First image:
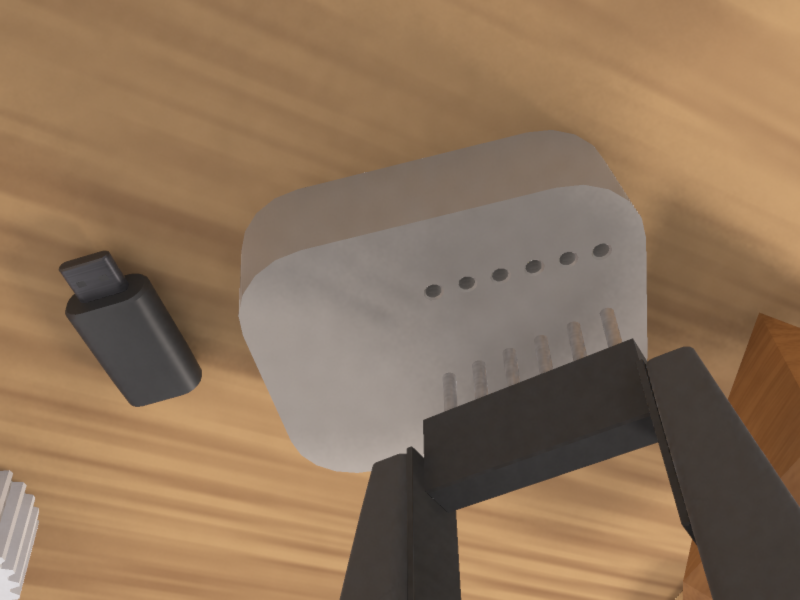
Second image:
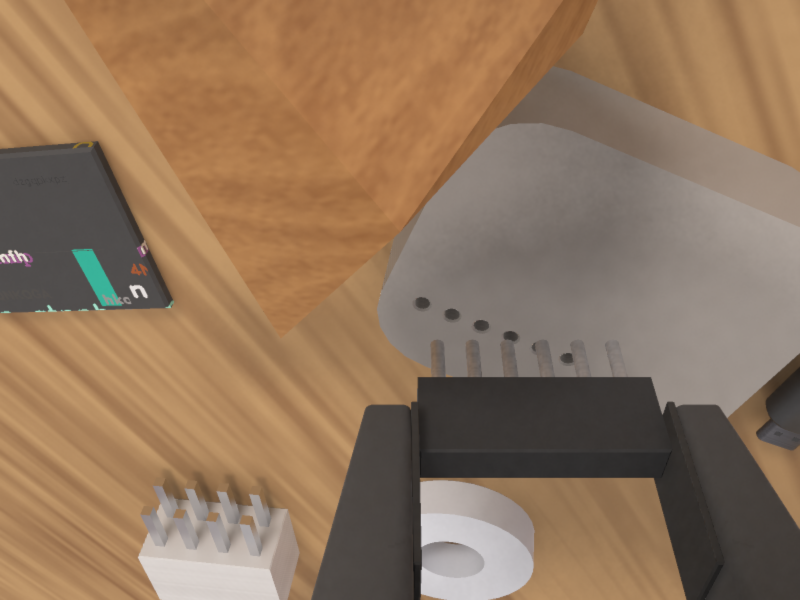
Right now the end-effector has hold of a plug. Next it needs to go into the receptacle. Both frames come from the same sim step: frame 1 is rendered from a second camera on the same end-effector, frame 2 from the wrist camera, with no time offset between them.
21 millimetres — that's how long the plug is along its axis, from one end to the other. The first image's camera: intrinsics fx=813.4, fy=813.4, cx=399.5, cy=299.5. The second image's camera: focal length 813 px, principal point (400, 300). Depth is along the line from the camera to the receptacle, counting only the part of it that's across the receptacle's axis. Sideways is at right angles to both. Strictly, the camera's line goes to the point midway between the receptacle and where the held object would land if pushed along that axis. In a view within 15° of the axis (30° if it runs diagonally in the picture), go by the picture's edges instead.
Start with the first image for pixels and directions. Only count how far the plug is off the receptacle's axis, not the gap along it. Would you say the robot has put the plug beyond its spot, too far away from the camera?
Yes
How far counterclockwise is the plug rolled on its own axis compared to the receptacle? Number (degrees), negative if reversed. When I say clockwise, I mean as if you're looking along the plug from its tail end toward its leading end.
21
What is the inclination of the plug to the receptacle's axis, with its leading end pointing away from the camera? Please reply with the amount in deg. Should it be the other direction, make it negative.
-1
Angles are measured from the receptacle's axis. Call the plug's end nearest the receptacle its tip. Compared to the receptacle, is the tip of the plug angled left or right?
Right.
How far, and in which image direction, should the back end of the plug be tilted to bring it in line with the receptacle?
8° to the right
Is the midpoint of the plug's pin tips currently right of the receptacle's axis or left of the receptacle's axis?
left
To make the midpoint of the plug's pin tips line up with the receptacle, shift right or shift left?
right
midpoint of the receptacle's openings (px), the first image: (517, 272)
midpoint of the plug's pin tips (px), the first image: (524, 346)
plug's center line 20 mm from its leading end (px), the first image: (542, 459)
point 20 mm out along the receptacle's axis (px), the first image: (554, 365)
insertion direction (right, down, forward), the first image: [-0.12, -0.63, 0.77]
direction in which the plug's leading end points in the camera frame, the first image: [0.00, -0.68, 0.73]
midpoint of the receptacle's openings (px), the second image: (495, 332)
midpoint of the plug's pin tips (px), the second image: (524, 344)
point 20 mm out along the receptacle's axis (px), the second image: (487, 432)
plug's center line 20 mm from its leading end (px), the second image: (542, 458)
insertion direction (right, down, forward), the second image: [0.14, -0.67, 0.73]
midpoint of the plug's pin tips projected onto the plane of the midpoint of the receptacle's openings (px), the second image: (526, 306)
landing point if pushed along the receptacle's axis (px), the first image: (512, 310)
